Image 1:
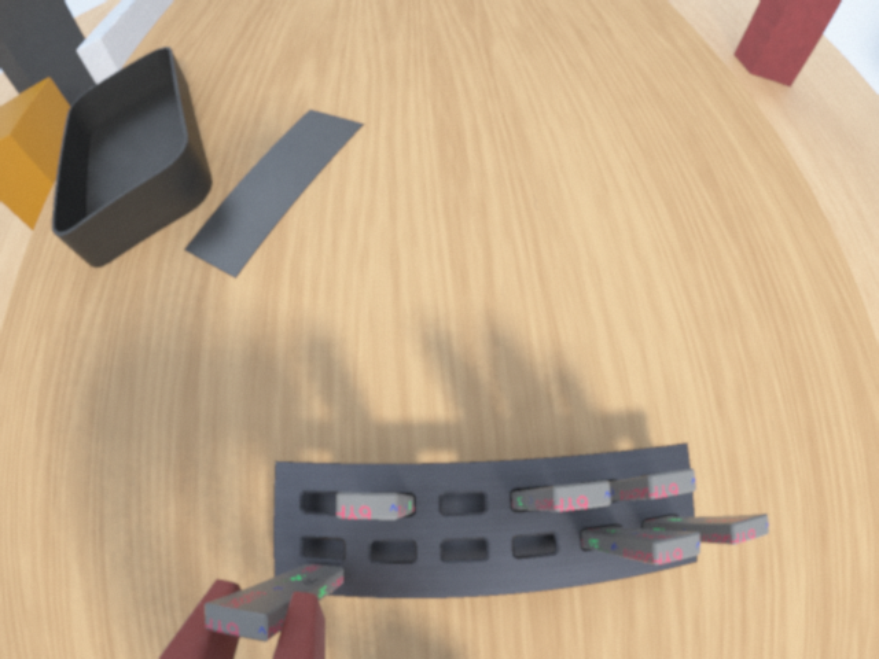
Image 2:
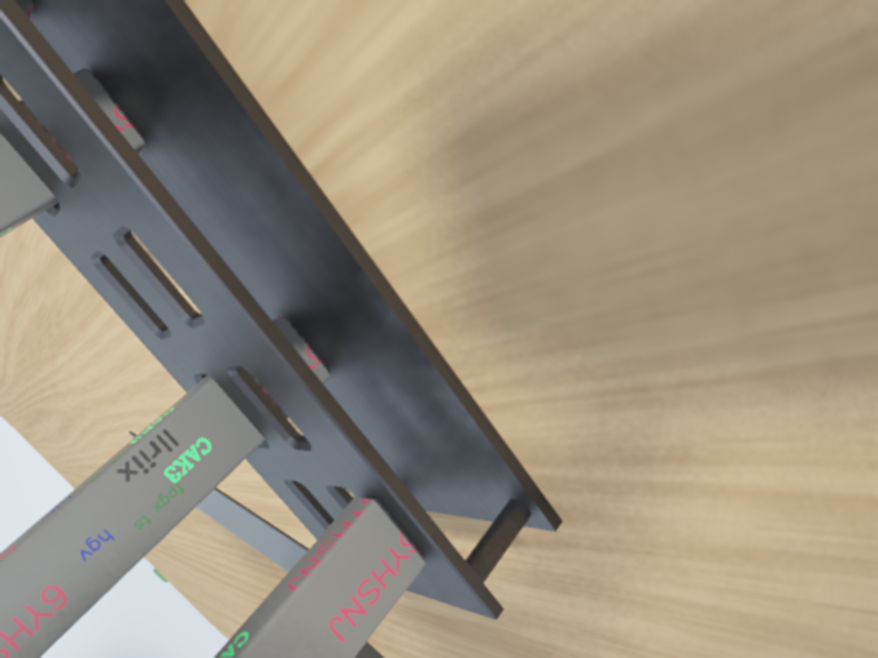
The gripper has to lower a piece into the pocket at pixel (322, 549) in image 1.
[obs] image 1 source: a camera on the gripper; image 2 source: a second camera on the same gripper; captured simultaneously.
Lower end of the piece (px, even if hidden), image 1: (324, 573)
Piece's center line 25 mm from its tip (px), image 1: (305, 584)
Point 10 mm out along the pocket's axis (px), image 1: (315, 551)
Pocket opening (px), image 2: (366, 523)
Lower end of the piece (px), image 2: (392, 527)
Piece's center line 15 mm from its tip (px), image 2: (333, 599)
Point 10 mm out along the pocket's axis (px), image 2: (328, 567)
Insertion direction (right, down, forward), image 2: [0.59, -0.62, 0.52]
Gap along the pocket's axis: 0 mm
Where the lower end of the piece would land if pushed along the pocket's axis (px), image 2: (393, 527)
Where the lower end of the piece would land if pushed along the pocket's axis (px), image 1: (324, 573)
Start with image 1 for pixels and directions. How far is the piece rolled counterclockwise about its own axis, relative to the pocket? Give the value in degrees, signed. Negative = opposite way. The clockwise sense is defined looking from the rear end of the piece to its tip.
-1
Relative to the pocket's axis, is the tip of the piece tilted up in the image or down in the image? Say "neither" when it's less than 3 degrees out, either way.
neither
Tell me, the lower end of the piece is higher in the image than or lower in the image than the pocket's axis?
Lower
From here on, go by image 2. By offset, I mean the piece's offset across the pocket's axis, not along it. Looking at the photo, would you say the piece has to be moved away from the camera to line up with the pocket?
Yes
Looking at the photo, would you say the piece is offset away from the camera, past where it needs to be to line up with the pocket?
No
